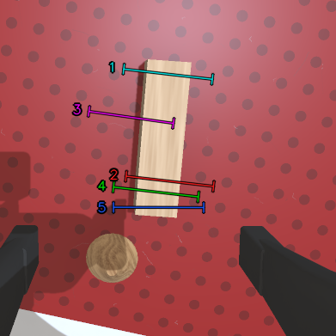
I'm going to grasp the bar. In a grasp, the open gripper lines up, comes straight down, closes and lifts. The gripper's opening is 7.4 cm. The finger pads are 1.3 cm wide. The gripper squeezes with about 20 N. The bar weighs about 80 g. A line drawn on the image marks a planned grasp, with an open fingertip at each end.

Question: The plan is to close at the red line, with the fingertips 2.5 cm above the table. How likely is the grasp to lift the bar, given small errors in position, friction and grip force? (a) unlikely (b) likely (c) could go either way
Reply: b
